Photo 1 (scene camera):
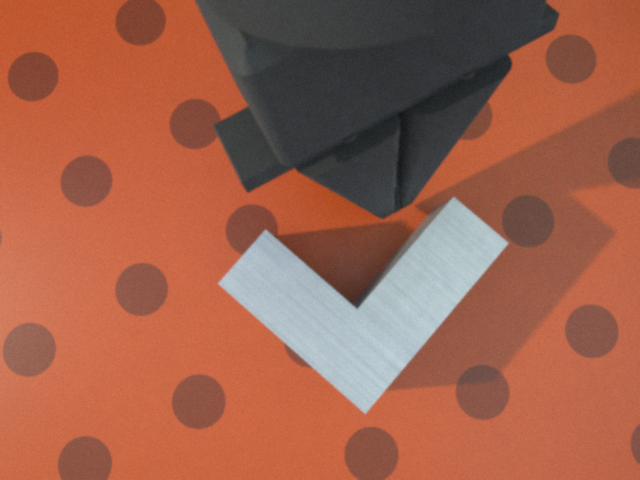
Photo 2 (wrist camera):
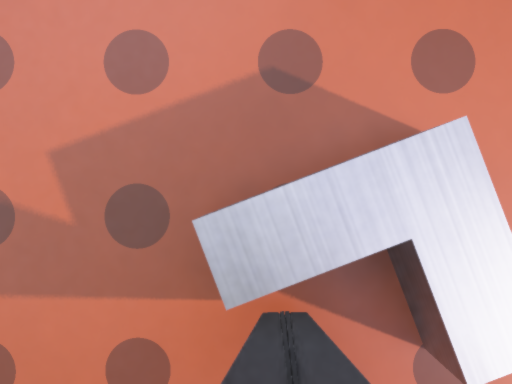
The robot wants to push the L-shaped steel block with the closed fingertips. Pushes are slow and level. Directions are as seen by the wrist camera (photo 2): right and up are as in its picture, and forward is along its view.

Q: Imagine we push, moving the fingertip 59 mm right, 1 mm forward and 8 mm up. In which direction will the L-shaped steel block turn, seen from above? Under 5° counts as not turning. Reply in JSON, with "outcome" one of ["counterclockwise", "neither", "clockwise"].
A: {"outcome": "counterclockwise"}
